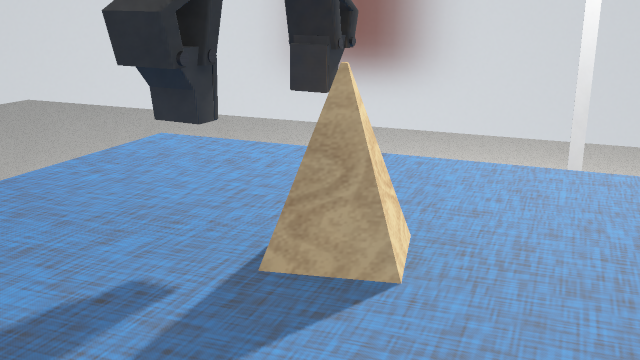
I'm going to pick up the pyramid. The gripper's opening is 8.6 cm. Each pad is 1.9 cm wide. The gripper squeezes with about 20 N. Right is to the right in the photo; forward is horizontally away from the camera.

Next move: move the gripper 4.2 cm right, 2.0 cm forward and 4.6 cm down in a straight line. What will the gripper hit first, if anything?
The pyramid
